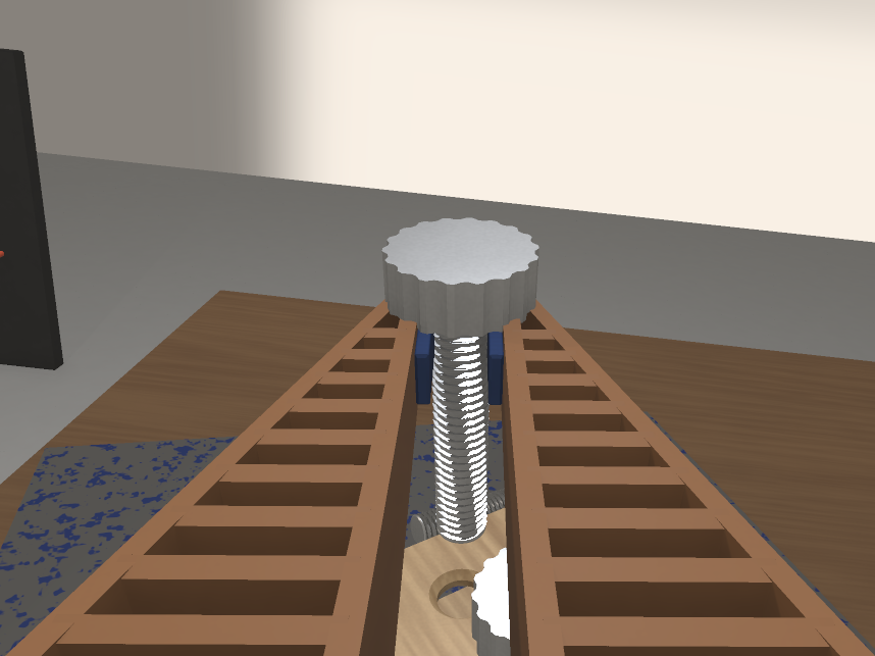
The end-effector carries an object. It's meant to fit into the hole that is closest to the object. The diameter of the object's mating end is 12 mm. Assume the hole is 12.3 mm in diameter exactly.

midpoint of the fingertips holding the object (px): [461, 307]
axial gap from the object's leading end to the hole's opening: 21.0 mm
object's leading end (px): [461, 525]
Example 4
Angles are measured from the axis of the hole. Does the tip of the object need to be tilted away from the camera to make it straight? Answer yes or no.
no
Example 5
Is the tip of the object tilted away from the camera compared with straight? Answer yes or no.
yes
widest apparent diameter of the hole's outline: 50 px
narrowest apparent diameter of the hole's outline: 38 px
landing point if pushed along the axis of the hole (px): [462, 593]
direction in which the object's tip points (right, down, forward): [-0.01, 0.86, 0.51]
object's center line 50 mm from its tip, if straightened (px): [458, 332]
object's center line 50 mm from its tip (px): [461, 343]
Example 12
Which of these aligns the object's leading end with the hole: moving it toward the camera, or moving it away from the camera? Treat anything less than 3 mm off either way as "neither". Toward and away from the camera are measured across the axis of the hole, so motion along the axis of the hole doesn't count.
neither
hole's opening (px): [462, 593]
